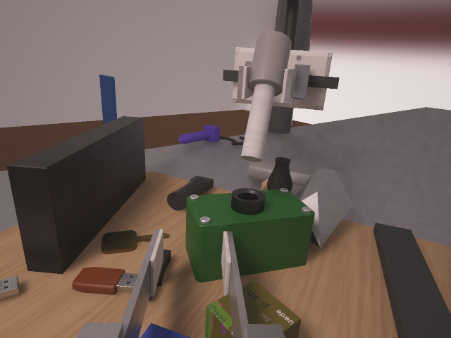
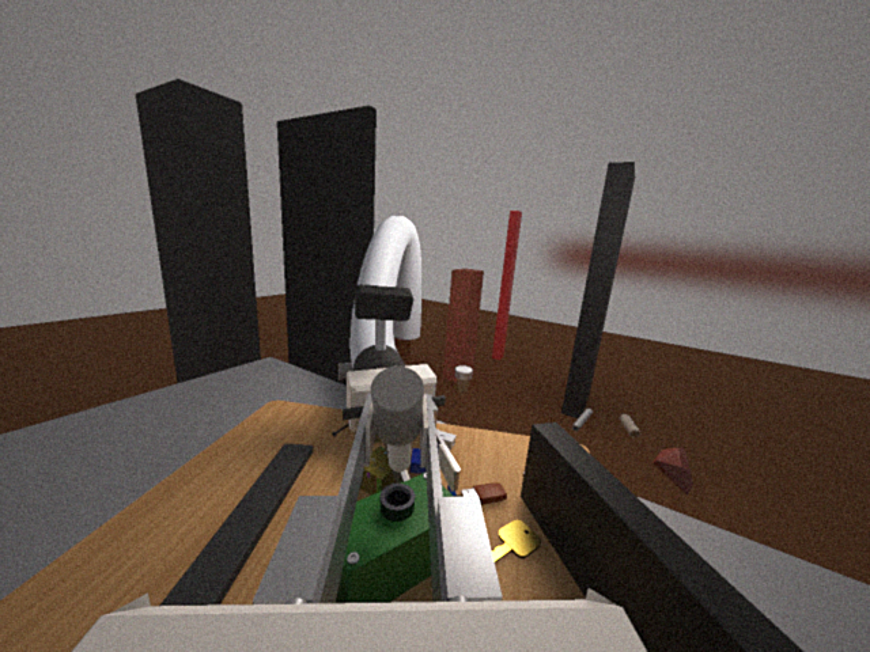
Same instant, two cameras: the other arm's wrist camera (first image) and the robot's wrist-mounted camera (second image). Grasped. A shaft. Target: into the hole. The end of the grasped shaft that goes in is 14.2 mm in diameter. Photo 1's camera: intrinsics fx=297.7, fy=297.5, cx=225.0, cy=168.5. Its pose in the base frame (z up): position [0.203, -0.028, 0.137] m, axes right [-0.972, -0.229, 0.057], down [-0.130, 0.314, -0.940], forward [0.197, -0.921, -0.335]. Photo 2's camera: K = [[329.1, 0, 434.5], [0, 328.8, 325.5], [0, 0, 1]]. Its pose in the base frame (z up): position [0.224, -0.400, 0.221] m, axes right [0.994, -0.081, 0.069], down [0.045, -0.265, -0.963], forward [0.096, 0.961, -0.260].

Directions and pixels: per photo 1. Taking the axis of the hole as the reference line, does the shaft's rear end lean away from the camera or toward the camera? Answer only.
away
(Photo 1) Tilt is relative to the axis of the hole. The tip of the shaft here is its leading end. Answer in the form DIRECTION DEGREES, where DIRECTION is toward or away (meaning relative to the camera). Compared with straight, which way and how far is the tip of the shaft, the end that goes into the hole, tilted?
toward 31
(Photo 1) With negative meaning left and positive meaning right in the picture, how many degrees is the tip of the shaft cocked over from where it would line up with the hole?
-6°
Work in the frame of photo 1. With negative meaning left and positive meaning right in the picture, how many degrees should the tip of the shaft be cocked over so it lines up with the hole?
6°
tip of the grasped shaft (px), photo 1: (251, 158)
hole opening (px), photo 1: (248, 194)
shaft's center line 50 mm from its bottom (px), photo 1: (264, 89)
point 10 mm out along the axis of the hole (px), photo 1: (249, 181)
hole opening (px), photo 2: (397, 495)
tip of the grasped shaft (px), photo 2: (399, 460)
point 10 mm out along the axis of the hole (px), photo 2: (398, 483)
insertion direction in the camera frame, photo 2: [-0.07, 0.96, 0.26]
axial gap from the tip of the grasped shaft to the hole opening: 26.5 mm
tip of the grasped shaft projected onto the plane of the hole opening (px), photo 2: (398, 494)
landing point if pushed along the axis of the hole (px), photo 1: (247, 195)
